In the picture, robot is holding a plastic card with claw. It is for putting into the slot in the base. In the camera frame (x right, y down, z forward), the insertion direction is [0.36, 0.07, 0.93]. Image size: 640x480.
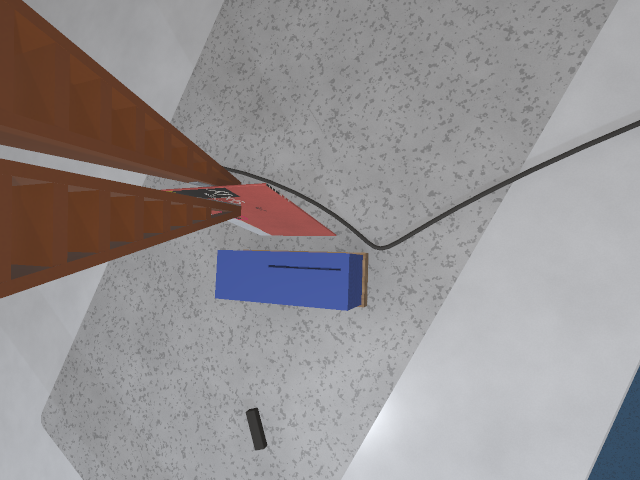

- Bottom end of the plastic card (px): (297, 235)
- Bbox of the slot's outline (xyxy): [269, 265, 339, 270]
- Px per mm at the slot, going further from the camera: 1.3
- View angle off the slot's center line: 24°
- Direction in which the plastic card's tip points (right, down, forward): [0.36, 0.22, 0.91]
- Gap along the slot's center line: 14.2 mm
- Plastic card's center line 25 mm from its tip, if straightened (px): (278, 231)
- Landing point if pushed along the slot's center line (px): (305, 237)
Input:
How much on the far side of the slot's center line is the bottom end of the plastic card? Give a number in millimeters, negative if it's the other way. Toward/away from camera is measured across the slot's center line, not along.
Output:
-0.2
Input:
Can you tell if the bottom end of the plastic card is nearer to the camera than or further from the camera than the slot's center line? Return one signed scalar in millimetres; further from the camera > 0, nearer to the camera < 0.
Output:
-0.2
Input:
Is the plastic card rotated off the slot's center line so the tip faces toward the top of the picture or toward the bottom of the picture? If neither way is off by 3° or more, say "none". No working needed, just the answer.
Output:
Down
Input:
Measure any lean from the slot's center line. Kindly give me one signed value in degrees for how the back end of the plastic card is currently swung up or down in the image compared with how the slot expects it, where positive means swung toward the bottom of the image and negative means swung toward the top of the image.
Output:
-8°
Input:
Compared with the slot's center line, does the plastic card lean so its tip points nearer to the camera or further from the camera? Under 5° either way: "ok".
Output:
ok
